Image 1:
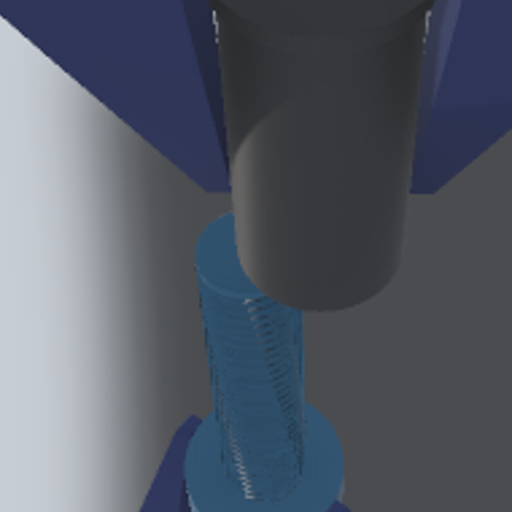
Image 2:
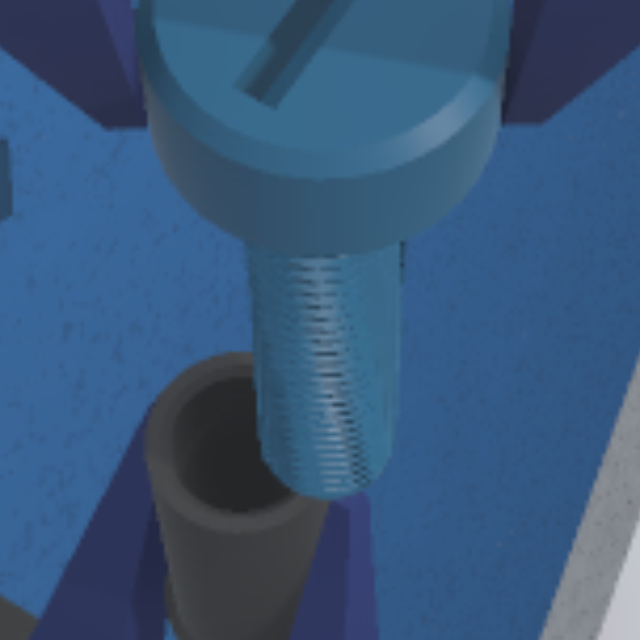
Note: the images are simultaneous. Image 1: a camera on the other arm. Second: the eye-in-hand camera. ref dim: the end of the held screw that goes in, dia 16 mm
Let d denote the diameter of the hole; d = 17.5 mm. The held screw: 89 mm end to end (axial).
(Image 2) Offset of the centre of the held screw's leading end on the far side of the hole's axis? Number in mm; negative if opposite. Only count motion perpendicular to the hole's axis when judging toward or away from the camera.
-4
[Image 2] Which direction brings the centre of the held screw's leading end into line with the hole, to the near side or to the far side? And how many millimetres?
4 mm to the far side
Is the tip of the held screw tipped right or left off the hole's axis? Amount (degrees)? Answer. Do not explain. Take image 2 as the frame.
0 degrees
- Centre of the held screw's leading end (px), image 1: (247, 250)
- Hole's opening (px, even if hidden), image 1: (320, 238)
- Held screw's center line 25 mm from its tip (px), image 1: (254, 335)
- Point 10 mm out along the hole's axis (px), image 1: (320, 276)
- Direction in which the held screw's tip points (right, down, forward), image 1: [0.00, -0.59, -0.80]
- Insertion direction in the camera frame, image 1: [0.00, -0.59, -0.80]
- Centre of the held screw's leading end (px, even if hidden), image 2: (327, 438)
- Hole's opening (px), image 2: (241, 439)
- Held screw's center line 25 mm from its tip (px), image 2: (326, 347)
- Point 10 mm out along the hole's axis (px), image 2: (237, 406)
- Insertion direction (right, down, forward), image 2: [-0.01, 0.52, 0.85]
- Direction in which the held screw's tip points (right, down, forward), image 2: [-0.01, 0.52, 0.85]
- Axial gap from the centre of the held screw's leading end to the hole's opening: 8 mm
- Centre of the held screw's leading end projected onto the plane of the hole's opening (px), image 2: (327, 463)
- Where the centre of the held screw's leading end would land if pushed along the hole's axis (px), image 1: (245, 221)
